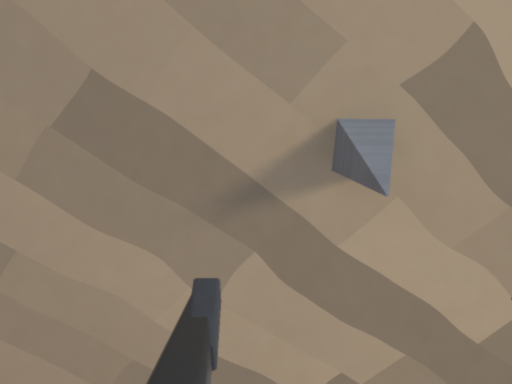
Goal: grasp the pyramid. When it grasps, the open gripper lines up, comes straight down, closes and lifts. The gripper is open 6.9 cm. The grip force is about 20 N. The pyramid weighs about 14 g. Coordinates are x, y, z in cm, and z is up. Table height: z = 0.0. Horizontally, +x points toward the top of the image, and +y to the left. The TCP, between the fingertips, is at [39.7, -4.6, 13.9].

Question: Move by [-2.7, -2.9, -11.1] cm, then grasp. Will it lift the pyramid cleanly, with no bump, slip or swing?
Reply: Yes.

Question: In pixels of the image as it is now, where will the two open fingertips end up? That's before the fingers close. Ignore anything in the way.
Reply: [297, 169] and [443, 168]

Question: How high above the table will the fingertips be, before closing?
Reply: 2.8 cm
